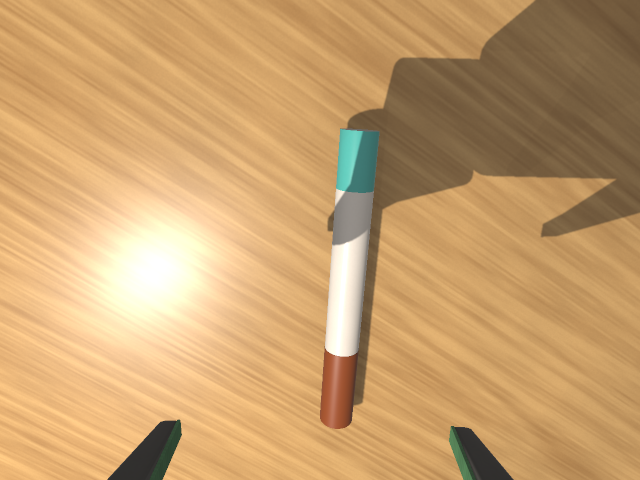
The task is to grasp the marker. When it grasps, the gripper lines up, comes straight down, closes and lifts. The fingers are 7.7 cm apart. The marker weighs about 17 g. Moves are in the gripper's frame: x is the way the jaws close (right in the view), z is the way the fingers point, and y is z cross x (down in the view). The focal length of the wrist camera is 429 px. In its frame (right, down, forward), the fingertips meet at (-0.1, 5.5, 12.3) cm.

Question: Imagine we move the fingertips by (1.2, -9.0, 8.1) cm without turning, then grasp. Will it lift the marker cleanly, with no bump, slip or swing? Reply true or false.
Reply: false

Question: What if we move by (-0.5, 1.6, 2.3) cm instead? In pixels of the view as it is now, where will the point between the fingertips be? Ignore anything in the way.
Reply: (301, 420)

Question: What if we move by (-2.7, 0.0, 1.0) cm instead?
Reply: (227, 405)
